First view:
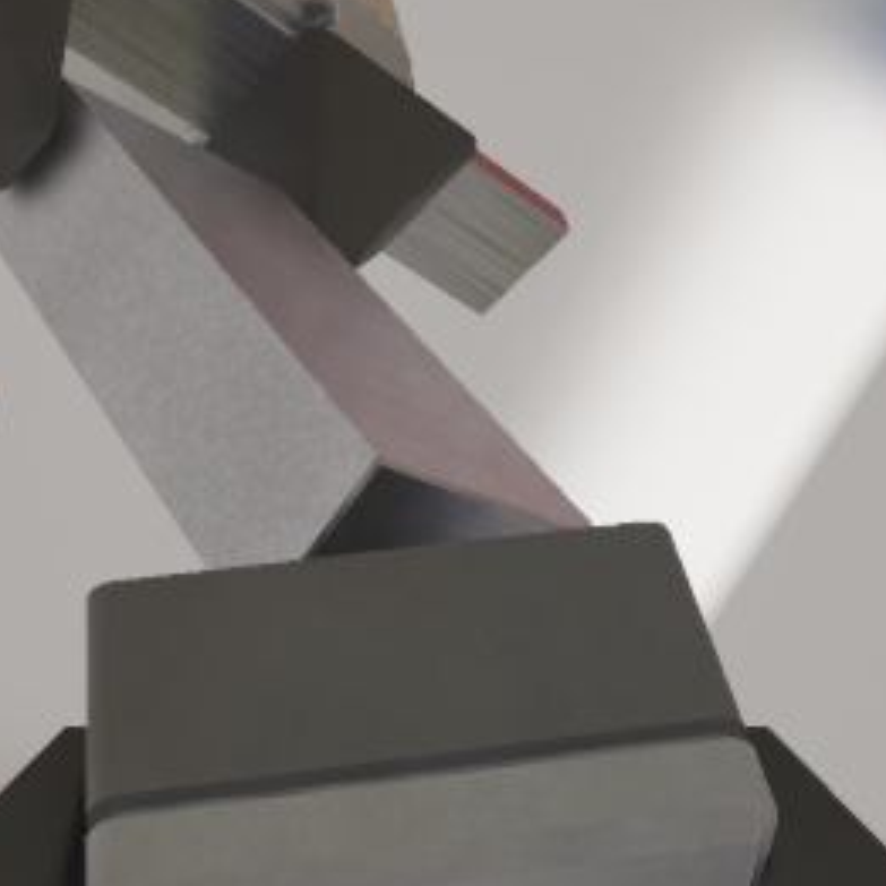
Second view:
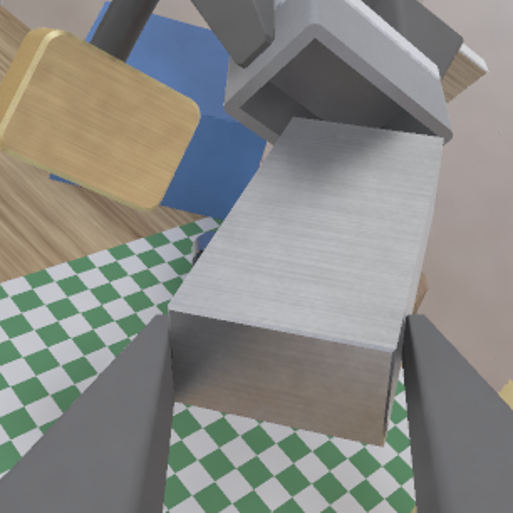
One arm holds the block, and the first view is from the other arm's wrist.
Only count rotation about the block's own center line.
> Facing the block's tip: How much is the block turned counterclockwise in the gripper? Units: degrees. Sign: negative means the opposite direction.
2
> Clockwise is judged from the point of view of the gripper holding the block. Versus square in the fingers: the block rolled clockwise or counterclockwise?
clockwise
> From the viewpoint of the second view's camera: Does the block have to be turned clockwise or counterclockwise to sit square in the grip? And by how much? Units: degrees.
2° counterclockwise
